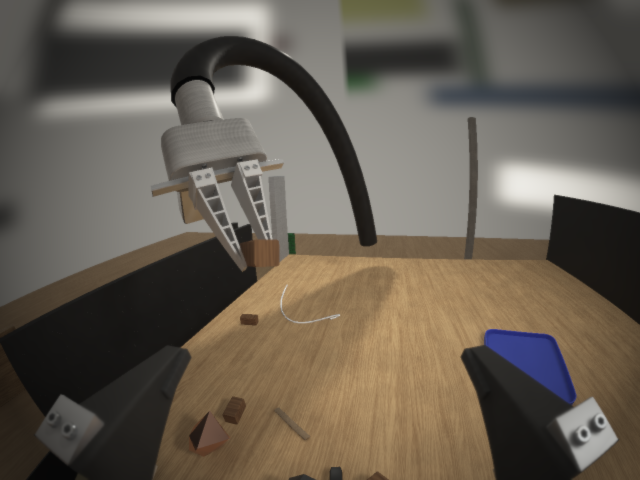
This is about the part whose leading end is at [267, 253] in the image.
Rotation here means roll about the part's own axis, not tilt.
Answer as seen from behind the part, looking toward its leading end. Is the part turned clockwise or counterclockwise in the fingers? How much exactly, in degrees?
counterclockwise, 18°
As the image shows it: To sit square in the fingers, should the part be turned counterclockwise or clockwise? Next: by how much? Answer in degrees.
counterclockwise, 18°
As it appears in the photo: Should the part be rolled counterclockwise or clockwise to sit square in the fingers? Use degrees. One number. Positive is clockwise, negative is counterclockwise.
-18
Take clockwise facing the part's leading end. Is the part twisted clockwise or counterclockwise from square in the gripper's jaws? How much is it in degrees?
clockwise, 18°
